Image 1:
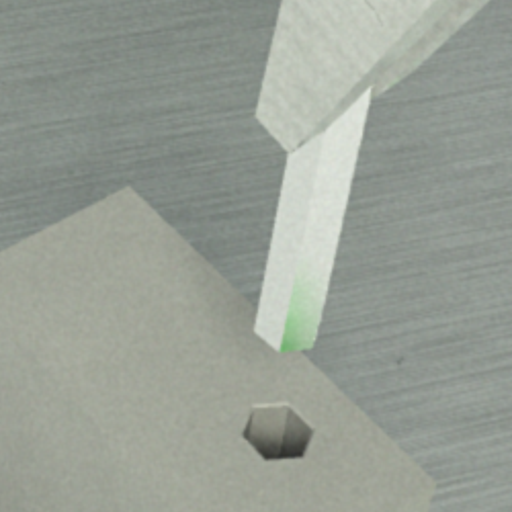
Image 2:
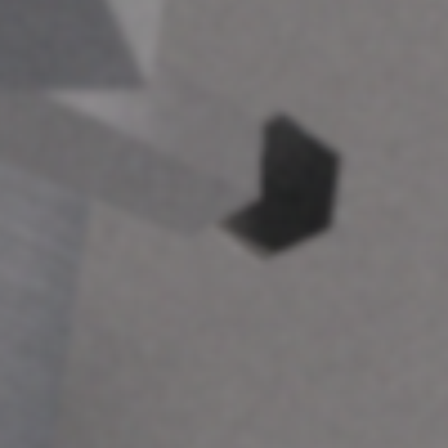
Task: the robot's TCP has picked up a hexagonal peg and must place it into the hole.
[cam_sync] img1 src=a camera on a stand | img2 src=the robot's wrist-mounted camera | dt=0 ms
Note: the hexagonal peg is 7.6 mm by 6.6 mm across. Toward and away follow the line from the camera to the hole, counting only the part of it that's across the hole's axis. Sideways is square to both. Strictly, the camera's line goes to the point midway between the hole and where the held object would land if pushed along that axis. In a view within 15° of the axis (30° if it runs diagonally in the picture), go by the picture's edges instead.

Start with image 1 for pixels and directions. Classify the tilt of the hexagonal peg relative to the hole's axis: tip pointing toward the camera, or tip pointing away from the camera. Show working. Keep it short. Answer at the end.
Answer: Tip at (286, 327)
20 mm back along its center line: (314, 197)
If it were straight, that would be at (309, 200)
The difference has a component of 4.1 px away from the camera
At about 6.82 px/mm, that's 4.1 / 6.82 = 0.6 mm
Its tail end leans asin(0.6 / 20) = 2° that way, so its tip points toward the camera
Answer: toward
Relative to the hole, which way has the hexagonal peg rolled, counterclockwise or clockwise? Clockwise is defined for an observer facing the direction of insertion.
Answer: counterclockwise
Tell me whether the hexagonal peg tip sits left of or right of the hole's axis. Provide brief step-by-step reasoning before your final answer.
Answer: Tip at (286, 327), hole at (277, 430)
Gap along the axis ≈ 17.5 mm
Pushed straight in, it lands at (269, 426)
Its miss has a component of 8.9 px left
Scale that way ≈ 8.65 px/mm
Offset = 8.9 / 8.65 = 1.0 mm
Answer: left
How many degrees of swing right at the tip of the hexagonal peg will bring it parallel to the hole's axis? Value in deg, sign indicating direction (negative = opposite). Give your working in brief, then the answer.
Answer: Tip at (286, 327)
20 mm back along its center line: (314, 197)
If it were straight, that would be at (309, 200)
The difference has a component of 4.3 px right
At about 9.76 px/mm, that's 4.3 / 9.76 = 0.4 mm
Its tail end leans asin(0.4 / 20) = 1° that way, so its tip points left
Answer: 1
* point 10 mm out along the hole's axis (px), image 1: (287, 375)
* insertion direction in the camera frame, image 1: [-0.05, 0.79, 0.62]
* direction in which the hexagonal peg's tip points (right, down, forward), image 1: [-0.08, 0.80, 0.60]
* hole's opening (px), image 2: (270, 187)
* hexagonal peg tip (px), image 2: (194, 160)
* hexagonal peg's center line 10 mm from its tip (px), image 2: (129, 127)
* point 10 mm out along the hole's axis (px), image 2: (227, 161)
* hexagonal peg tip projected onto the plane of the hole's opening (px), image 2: (274, 206)
